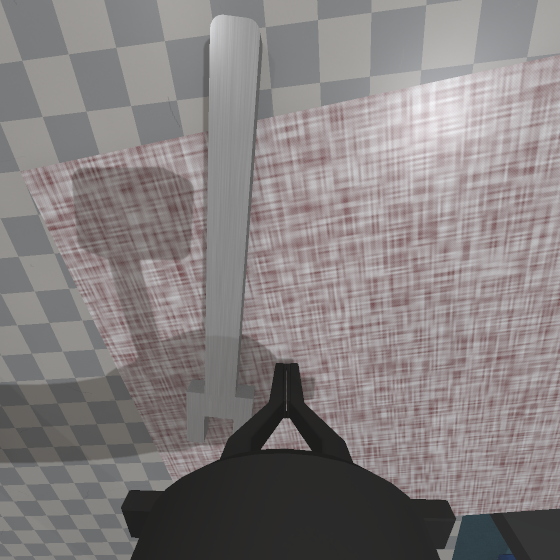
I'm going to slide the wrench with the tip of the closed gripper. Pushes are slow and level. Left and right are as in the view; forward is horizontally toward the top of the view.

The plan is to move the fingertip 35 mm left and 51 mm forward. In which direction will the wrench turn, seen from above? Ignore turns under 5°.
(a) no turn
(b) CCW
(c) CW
a
